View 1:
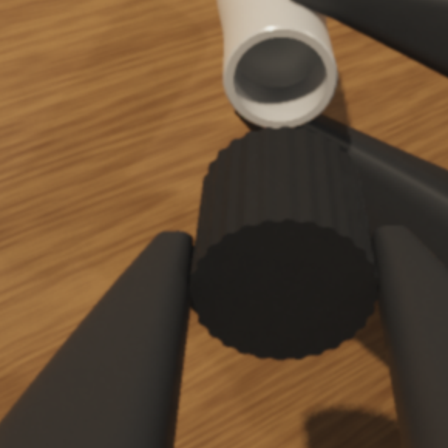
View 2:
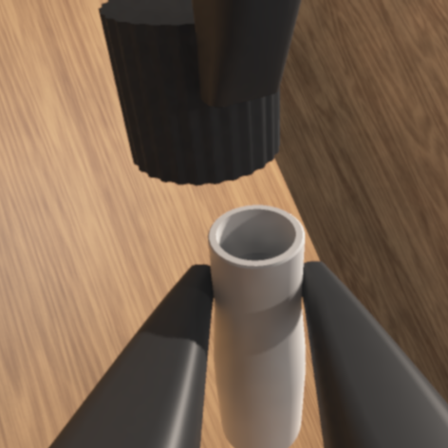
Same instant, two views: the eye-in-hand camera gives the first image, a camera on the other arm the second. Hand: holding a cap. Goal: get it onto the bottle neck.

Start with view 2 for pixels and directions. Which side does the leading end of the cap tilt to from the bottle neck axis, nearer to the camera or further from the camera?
nearer
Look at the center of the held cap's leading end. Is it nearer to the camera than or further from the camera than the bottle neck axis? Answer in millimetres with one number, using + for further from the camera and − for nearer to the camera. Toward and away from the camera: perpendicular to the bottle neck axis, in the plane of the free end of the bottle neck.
-2.8
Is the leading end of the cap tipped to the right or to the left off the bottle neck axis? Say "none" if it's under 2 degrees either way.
none
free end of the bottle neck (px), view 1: (280, 80)
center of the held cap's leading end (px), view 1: (282, 195)
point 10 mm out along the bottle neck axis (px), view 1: (283, 105)
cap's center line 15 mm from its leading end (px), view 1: (283, 251)
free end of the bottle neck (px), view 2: (256, 233)
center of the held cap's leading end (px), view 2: (206, 145)
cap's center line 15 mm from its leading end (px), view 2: (197, 65)
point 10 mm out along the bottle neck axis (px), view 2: (255, 197)
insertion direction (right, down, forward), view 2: [0.02, 0.76, 0.65]
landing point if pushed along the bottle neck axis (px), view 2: (216, 244)
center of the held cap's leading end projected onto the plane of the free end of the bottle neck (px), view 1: (275, 123)
